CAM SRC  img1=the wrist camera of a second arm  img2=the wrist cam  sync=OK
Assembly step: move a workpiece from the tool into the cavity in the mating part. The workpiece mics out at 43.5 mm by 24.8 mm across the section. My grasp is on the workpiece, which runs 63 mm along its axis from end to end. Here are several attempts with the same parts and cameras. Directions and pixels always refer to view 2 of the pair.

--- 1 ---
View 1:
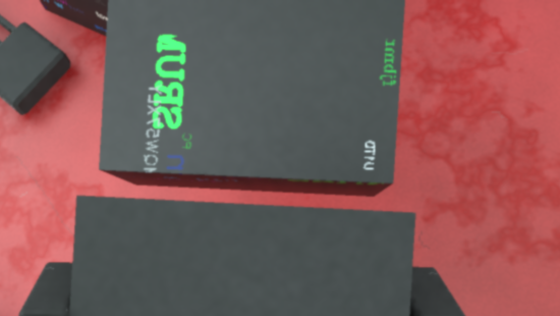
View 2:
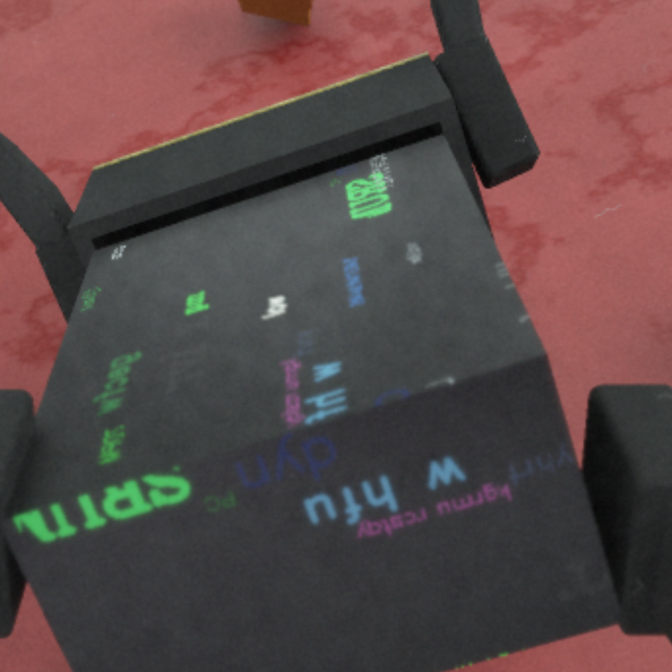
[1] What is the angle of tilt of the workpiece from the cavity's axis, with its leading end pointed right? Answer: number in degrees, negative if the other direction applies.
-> 0
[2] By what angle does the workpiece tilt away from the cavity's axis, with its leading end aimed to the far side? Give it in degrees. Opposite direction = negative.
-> 0
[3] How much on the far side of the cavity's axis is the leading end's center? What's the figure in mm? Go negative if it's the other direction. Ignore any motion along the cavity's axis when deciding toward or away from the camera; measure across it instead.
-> -0.2
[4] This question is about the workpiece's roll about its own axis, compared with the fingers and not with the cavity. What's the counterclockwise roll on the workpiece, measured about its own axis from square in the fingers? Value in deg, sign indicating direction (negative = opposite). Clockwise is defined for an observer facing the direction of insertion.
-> 19
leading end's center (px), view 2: (298, 286)
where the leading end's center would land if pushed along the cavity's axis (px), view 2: (297, 274)

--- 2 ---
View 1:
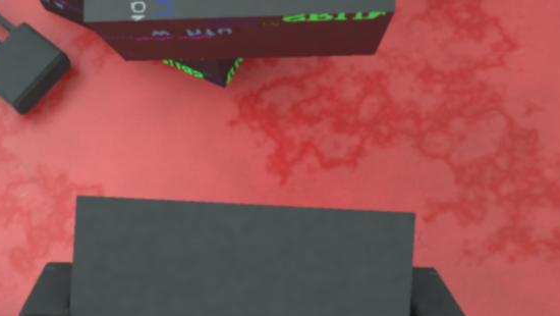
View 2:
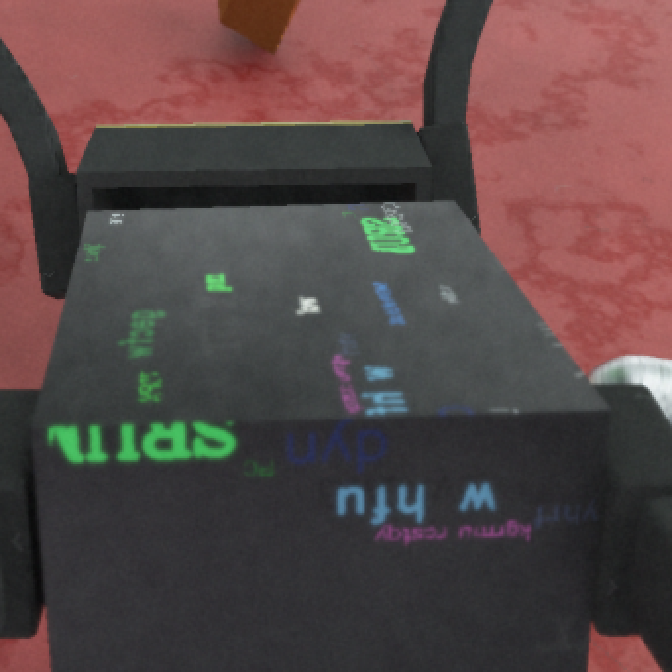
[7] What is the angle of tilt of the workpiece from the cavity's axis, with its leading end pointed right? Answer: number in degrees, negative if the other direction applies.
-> -3
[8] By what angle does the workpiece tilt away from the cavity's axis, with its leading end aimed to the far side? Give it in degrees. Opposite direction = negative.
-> 2
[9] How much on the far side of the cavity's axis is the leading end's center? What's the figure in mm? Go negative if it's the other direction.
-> -5.3
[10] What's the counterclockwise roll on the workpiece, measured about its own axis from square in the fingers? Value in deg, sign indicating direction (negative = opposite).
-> 0
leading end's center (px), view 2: (272, 305)
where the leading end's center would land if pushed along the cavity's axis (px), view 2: (270, 237)

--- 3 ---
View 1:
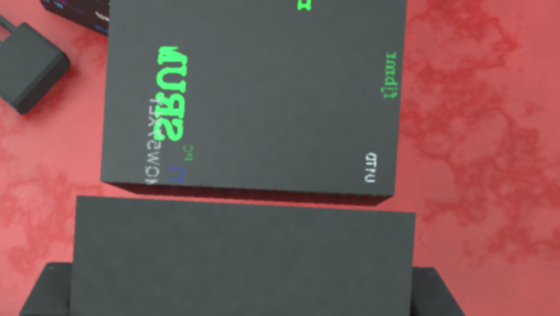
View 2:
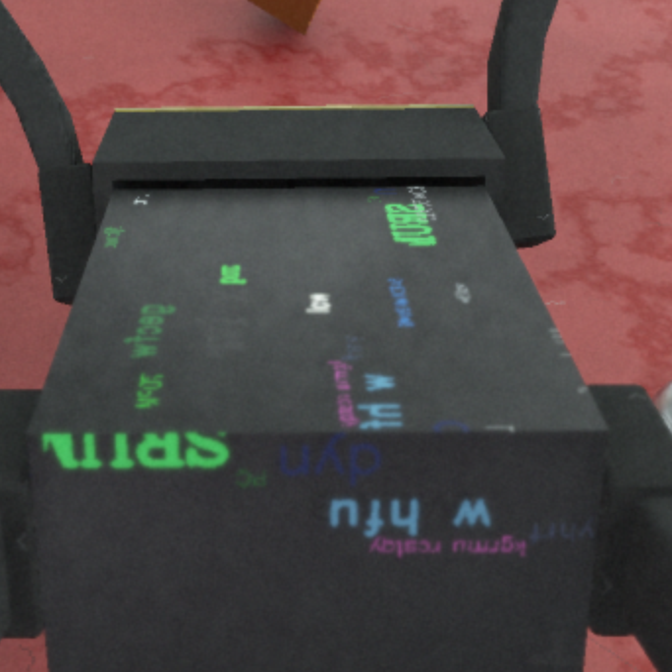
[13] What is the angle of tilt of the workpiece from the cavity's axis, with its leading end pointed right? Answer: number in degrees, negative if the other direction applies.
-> 0
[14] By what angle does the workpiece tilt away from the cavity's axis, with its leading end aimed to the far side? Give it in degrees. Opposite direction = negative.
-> 0
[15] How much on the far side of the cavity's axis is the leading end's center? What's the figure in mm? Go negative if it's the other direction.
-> 0.0
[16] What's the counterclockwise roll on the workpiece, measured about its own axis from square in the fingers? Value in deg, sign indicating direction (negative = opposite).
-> 0
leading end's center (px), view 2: (298, 286)
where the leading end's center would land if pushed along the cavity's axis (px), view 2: (298, 279)
